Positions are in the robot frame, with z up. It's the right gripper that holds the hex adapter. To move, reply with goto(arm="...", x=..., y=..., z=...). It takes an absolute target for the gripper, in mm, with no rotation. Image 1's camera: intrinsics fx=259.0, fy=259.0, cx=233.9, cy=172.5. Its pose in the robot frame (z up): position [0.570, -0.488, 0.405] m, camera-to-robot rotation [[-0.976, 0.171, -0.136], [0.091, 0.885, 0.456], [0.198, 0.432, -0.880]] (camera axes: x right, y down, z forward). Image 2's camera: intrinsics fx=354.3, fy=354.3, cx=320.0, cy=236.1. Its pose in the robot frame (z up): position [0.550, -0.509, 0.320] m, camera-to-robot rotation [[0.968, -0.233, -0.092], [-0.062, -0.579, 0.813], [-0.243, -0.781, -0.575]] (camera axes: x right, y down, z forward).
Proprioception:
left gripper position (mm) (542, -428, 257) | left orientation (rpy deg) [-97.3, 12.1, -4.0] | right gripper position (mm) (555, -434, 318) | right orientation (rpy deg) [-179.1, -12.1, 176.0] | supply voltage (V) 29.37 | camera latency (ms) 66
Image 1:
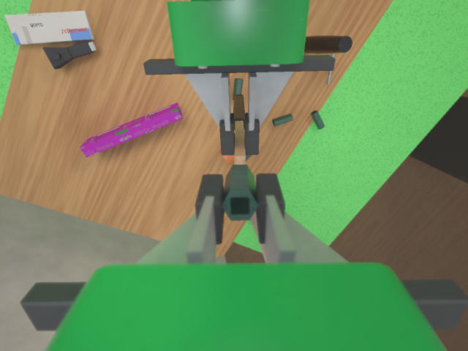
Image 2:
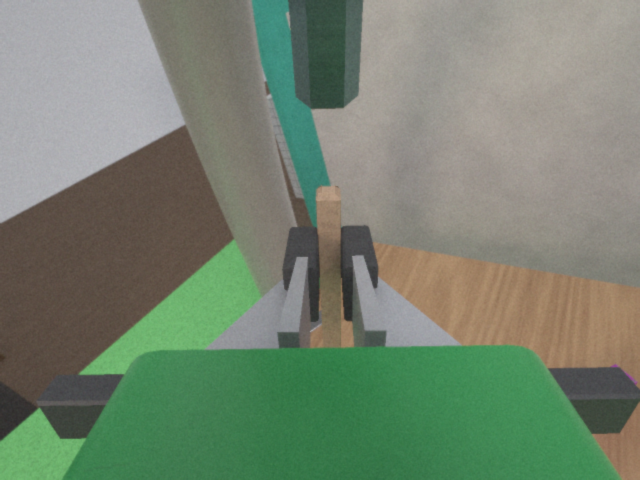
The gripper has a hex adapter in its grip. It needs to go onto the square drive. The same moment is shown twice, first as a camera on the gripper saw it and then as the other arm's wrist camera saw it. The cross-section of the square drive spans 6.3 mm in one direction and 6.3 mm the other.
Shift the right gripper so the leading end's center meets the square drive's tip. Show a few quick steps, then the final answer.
Now at (555, -434, 318)
Move by (-5, 4, -23)
x: 555 - 5 = 550
y: -434 + 4 = -430
z: 318 - 23 = 295
Answer: goto(arm="right", x=550, y=-430, z=295)
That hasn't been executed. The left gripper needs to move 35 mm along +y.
goto(arm="left", x=542, y=-393, z=257)
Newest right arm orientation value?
[-179.1, -12.1, 176.0]
